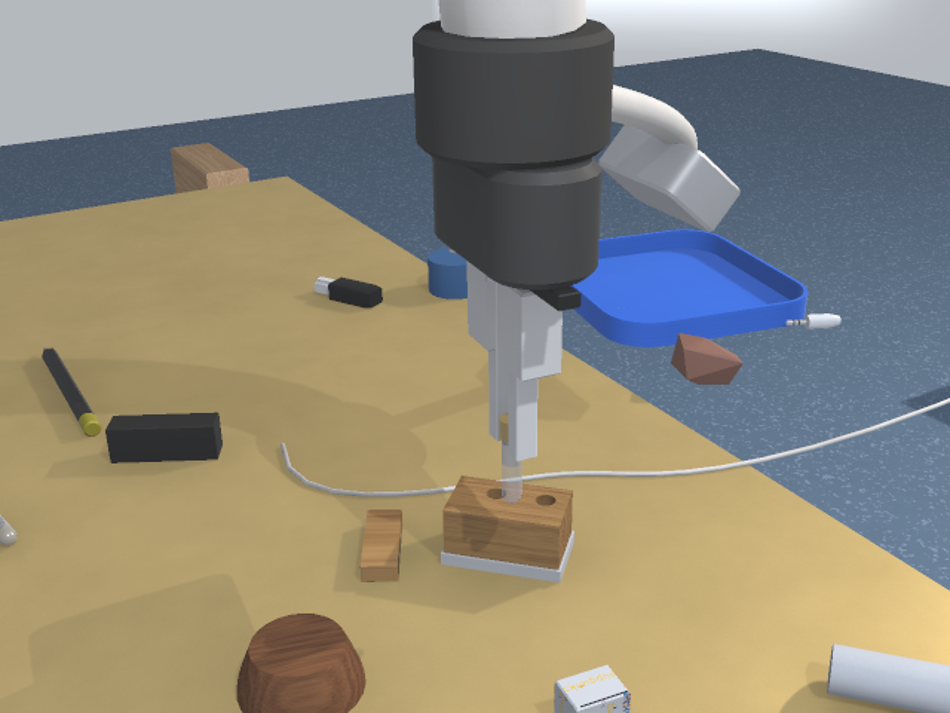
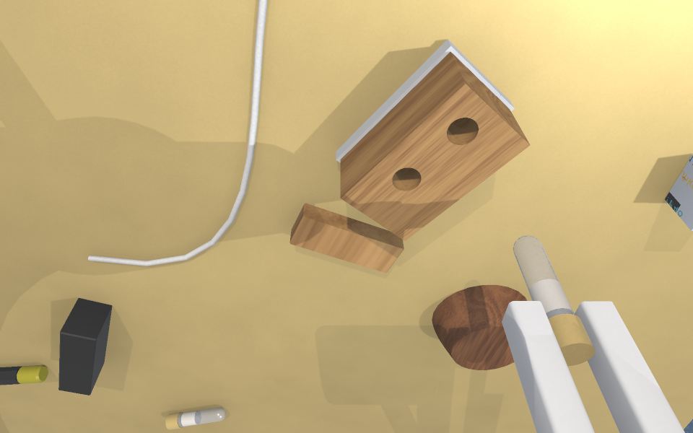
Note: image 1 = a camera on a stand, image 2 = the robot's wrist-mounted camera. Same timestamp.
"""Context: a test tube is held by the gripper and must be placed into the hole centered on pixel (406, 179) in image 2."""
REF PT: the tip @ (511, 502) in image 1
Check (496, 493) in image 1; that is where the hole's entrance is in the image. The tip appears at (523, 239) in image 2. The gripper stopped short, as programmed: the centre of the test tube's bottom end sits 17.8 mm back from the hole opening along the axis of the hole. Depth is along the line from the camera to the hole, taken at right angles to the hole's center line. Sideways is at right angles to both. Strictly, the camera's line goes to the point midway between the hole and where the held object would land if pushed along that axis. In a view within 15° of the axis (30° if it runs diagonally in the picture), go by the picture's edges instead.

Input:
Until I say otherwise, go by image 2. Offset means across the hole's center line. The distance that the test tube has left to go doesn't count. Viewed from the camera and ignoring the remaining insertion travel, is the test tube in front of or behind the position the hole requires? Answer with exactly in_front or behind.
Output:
behind

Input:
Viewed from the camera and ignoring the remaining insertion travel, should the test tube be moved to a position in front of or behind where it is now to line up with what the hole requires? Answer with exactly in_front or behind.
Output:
in_front
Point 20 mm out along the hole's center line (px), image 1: (495, 455)
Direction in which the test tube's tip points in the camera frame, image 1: [0.01, 0.91, 0.42]
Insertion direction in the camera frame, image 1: [0.01, 0.91, 0.42]
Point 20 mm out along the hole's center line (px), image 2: (414, 221)
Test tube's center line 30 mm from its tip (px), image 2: (559, 322)
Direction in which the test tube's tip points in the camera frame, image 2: [-0.01, -0.66, 0.75]
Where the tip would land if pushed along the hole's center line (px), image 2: (507, 202)
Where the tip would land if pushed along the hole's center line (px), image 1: (511, 537)

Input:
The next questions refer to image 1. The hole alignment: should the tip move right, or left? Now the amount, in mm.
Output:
Left, 6.7 mm

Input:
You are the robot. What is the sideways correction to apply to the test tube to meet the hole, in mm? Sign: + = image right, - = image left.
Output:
-6.7 mm
